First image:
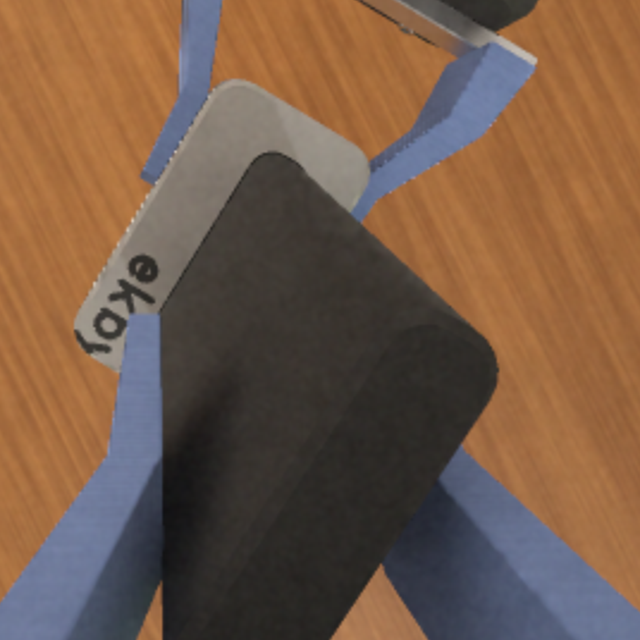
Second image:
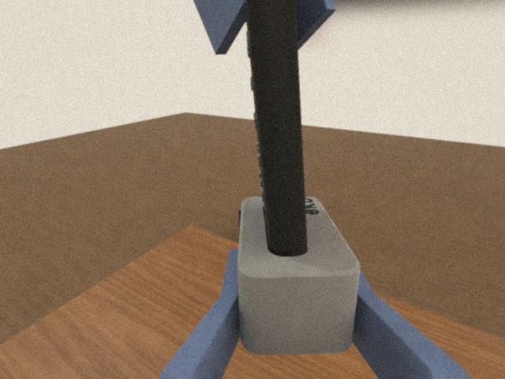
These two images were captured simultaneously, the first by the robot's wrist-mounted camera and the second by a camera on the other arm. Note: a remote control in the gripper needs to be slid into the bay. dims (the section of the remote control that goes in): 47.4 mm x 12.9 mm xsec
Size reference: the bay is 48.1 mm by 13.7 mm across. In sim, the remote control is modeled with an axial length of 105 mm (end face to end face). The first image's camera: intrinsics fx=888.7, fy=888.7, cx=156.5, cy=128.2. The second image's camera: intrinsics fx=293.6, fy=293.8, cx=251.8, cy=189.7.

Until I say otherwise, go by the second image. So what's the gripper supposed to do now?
Tilt the remote control's back end 5° right, pivoting on its leading end. Then guide it straight in.

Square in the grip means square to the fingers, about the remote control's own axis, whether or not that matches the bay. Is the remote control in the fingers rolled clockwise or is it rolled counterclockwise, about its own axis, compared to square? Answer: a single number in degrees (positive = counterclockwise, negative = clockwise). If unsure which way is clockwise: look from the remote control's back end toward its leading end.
-32

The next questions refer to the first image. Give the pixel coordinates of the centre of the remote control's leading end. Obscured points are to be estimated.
(230, 254)

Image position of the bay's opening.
(231, 254)

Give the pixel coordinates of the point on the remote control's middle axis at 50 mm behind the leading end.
(259, 334)

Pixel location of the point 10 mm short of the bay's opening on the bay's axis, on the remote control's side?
(232, 264)

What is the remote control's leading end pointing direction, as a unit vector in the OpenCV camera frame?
[-0.01, -0.11, 0.99]

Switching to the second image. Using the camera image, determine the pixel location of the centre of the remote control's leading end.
(282, 223)

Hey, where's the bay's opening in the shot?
(281, 224)

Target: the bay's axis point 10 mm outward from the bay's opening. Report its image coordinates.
(282, 201)

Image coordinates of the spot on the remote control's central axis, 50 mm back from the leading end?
(272, 91)

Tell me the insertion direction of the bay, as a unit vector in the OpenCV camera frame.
[0.02, 0.95, 0.31]

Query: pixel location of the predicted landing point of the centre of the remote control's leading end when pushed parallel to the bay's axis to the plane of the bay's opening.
(282, 224)

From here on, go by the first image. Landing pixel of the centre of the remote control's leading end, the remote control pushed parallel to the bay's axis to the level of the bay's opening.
(230, 253)

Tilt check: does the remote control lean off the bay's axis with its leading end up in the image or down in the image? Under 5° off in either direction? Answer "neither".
neither

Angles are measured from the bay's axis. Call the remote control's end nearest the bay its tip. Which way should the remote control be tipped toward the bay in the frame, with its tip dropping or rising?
dropping
